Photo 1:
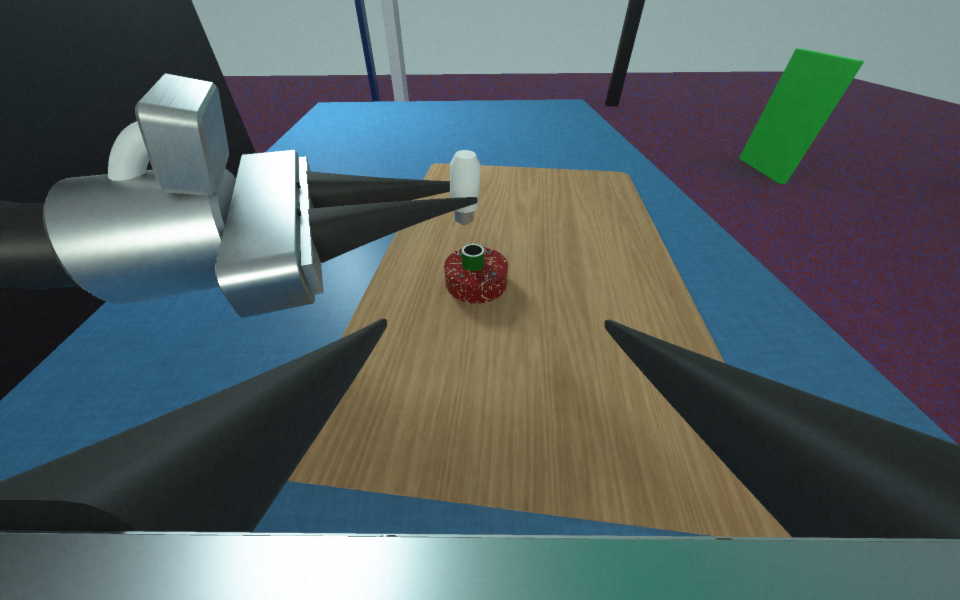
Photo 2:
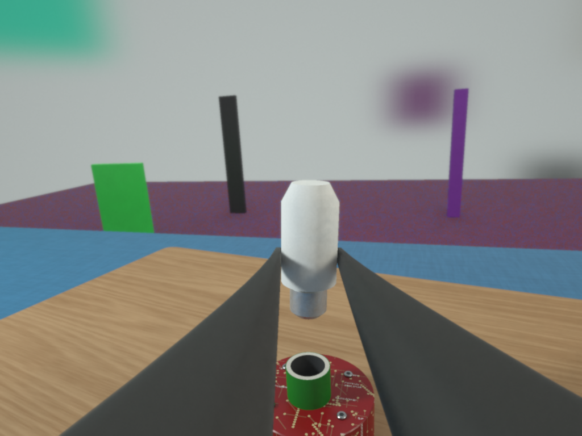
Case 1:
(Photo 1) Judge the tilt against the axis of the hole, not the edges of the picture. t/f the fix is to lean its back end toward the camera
false

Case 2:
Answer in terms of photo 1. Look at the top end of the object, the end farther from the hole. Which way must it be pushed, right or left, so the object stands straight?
Left

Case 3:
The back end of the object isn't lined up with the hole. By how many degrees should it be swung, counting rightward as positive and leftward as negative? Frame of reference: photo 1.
-2°

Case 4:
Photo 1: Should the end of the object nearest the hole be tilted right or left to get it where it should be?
right

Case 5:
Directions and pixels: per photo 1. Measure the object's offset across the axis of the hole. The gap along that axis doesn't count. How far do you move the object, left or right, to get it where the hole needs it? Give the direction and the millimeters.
7.1 mm right

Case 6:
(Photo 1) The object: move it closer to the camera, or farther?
Farther
